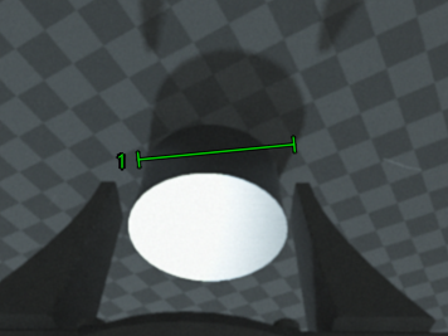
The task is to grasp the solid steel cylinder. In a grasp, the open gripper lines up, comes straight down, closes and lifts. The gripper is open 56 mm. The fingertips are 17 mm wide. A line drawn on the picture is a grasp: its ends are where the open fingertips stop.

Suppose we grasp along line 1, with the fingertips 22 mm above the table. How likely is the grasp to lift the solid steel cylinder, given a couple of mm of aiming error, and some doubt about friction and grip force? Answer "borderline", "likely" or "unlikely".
unlikely
